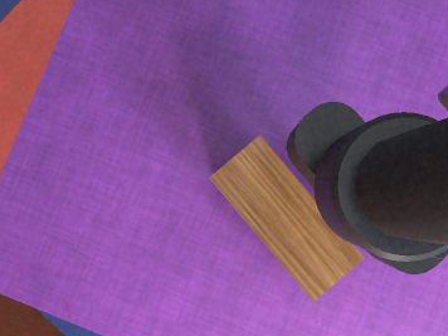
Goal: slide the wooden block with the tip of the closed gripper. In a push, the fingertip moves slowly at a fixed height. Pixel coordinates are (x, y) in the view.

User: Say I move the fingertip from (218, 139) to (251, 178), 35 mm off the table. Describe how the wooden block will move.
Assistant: It slides along with almost no turn.
